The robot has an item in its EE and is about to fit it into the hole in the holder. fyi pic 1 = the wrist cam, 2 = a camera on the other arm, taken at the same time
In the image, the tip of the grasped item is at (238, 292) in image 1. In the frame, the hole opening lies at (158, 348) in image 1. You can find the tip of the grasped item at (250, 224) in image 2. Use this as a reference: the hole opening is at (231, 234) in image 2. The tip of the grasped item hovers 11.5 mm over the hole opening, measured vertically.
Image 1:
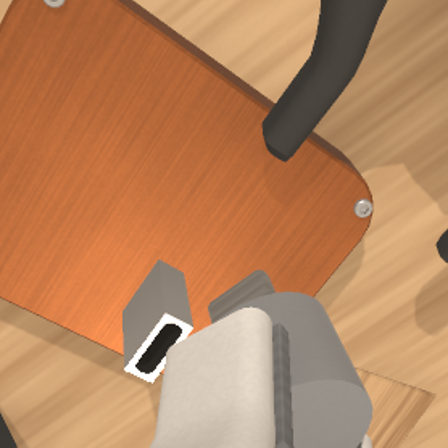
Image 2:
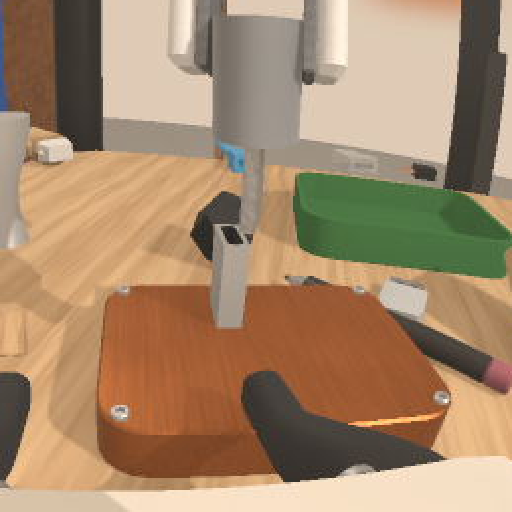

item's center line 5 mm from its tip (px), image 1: (242, 306)
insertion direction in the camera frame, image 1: [-0.17, -0.58, 0.80]
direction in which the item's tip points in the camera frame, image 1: [-0.19, -0.57, 0.80]
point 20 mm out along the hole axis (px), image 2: (236, 160)
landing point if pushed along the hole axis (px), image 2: (245, 273)
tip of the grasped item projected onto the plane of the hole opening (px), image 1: (229, 263)

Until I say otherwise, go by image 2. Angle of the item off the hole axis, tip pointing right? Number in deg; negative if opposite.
0

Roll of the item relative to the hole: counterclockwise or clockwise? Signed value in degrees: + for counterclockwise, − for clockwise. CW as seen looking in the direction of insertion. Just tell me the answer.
-19

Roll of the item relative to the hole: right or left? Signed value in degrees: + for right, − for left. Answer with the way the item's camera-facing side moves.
-19

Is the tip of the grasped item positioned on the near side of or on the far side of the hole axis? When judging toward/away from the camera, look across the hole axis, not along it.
near side

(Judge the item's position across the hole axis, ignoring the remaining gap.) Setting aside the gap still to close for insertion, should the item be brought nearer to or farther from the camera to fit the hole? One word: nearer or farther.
farther
